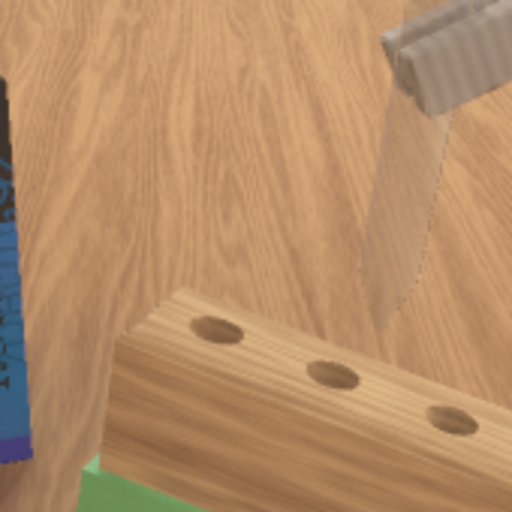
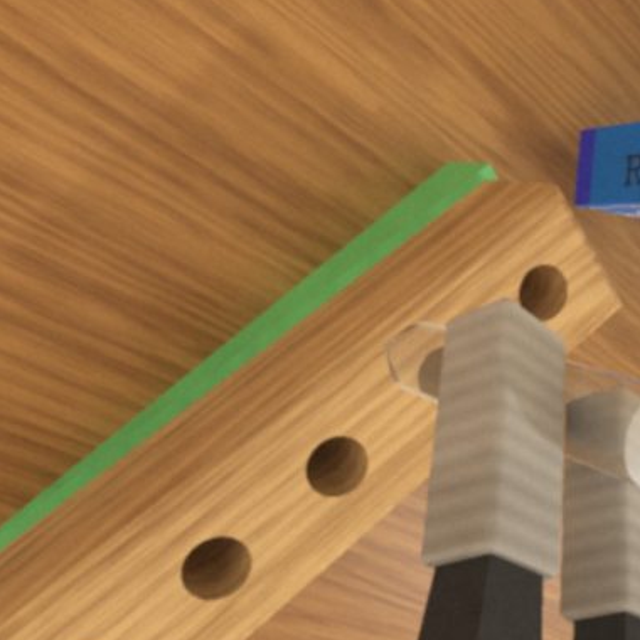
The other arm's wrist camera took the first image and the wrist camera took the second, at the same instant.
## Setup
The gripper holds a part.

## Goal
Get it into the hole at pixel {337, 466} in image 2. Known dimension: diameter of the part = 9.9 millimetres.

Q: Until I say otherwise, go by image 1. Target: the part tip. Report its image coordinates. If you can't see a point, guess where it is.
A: (378, 326)

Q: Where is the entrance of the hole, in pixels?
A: (451, 420)

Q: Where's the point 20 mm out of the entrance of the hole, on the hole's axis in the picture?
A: (484, 322)

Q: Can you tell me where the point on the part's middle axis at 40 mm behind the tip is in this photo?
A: (429, 64)

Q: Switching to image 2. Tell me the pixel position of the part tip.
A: (391, 347)

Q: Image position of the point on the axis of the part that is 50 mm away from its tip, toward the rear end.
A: (623, 427)

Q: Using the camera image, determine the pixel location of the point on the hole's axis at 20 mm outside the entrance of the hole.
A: (381, 506)

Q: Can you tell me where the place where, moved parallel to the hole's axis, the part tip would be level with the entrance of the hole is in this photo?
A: (342, 323)

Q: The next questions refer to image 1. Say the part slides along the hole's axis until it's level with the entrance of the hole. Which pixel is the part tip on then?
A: (347, 435)

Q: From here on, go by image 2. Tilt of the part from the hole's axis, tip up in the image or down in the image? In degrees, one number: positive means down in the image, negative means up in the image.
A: 1

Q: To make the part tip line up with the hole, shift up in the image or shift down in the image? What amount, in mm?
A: Down, 24.1 mm

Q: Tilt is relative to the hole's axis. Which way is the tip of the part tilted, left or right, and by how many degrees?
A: Left, 6 degrees

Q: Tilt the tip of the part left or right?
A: Right
